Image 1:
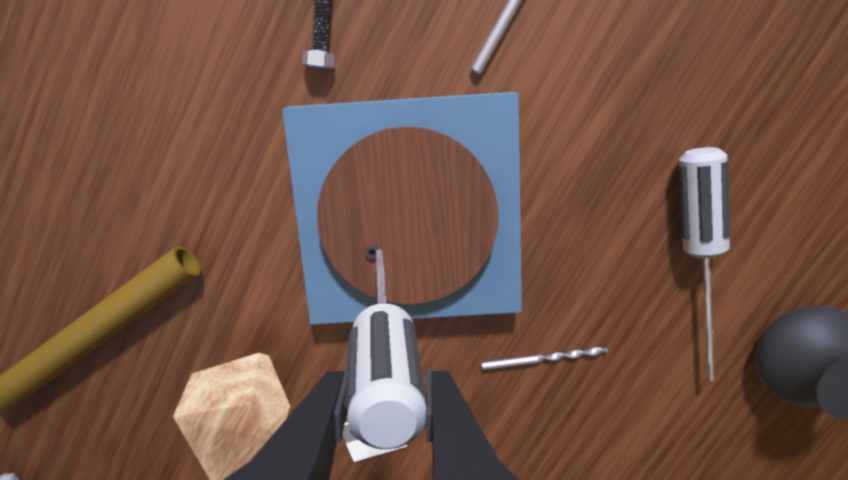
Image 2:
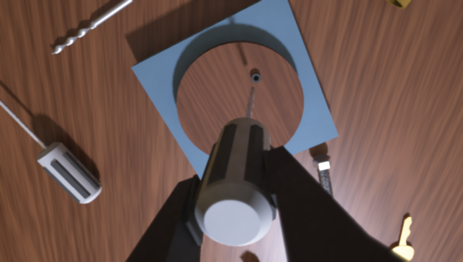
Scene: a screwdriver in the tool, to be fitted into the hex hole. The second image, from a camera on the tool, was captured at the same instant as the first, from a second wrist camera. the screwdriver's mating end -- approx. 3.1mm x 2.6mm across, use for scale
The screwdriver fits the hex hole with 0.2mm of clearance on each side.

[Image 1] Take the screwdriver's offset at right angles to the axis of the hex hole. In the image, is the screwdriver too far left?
No
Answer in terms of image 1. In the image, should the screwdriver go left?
Yes
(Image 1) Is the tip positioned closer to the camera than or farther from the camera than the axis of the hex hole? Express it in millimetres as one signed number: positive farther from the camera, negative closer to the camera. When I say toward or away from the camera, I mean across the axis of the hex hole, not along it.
-4
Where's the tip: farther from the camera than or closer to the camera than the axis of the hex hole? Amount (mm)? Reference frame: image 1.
Closer, 4 mm
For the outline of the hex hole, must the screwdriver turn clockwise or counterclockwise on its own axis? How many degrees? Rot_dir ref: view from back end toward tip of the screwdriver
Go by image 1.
Hard to tell from this view: probably between 5° clockwise and 32° counterclockwise. A closer look or another angle would help.
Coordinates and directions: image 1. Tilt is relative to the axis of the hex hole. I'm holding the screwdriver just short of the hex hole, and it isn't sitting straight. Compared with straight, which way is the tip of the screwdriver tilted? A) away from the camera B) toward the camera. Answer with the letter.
B
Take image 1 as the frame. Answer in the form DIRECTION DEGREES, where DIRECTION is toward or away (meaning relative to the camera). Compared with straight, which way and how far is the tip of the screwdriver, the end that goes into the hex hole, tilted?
toward 2
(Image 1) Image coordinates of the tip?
(379, 251)
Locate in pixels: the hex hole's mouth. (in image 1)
(372, 252)
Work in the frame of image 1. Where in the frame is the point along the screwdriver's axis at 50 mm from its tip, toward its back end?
(381, 300)
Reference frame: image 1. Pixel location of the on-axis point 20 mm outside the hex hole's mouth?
(368, 267)
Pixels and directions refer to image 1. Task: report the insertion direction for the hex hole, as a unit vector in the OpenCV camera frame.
[0.00, -0.29, 0.96]
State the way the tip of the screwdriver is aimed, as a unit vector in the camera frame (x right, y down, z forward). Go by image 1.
[-0.09, -0.34, 0.94]
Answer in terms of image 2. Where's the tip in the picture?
(252, 88)
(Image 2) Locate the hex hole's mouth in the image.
(256, 78)
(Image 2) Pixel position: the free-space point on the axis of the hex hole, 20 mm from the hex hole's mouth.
(258, 87)
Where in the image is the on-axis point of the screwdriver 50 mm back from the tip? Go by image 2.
(247, 119)
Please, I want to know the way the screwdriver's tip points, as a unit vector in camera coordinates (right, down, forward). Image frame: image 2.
[0.10, -0.40, 0.91]
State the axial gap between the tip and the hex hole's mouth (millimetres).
8 mm
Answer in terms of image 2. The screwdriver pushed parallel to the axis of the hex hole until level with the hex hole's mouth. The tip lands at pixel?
(251, 85)
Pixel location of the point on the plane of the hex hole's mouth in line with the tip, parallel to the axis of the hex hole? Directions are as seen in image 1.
(380, 246)
